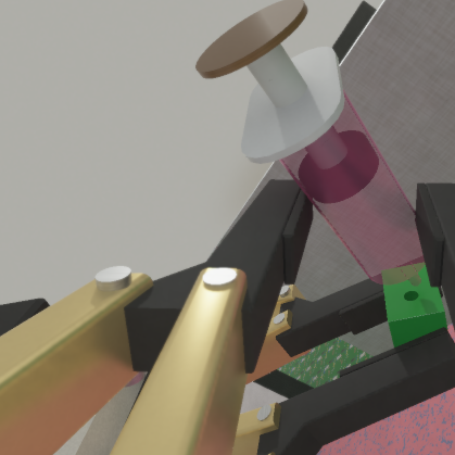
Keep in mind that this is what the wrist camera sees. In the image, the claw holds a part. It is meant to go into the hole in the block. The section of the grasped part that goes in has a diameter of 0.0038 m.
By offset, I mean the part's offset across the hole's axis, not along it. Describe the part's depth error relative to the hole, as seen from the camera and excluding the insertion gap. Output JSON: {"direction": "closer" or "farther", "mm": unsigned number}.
{"direction": "farther", "mm": 2.7}
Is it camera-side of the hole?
No.
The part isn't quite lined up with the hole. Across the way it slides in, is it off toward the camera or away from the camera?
away
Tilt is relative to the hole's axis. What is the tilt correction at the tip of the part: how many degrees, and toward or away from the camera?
11° toward the camera
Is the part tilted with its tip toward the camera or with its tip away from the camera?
It's tilted 11° with its tip away from the camera.
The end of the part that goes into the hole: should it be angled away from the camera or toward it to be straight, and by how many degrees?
Toward the camera, 11°
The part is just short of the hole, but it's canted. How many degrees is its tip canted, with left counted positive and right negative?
-16°
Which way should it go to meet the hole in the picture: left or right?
Left
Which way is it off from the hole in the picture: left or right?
Right
